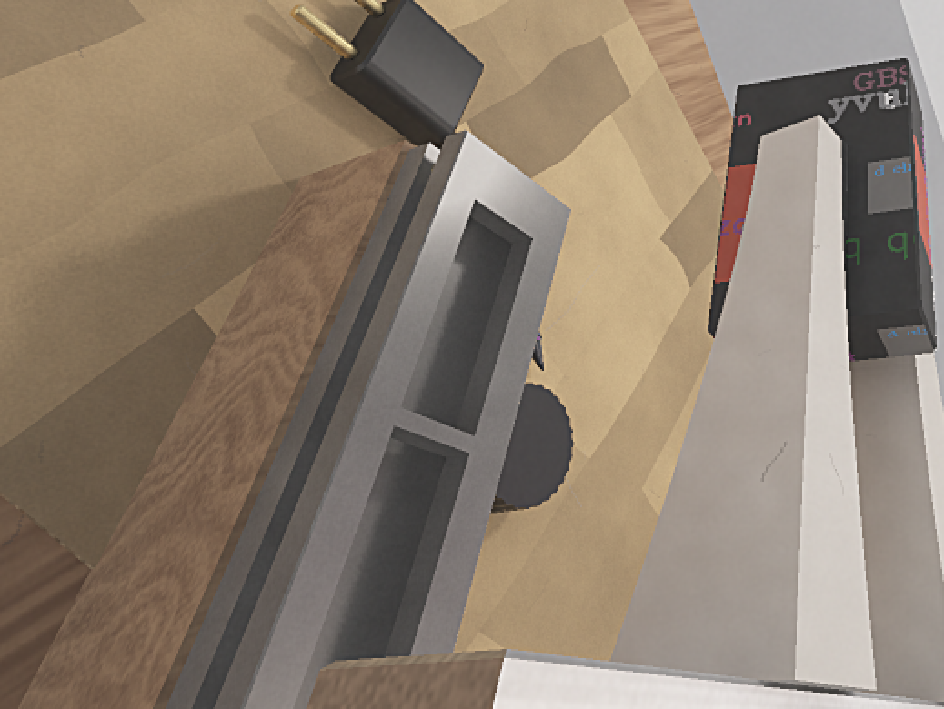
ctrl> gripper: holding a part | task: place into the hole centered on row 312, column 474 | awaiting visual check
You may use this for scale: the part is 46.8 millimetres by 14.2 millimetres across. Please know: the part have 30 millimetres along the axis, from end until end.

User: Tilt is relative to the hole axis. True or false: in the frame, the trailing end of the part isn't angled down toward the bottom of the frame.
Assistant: False
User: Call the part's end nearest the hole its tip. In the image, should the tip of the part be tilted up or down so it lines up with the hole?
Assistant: down
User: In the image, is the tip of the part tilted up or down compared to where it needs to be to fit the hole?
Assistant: up
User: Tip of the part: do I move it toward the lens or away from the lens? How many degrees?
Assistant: Away from the lens, 9.1°
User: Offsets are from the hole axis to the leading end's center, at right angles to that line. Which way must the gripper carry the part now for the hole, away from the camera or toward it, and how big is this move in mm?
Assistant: Away from the camera, 26.0 mm.
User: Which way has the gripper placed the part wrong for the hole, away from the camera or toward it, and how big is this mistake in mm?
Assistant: Toward the camera, 26.0 mm.
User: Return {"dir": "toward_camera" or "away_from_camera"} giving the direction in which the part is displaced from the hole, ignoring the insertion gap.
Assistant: {"dir": "toward_camera"}
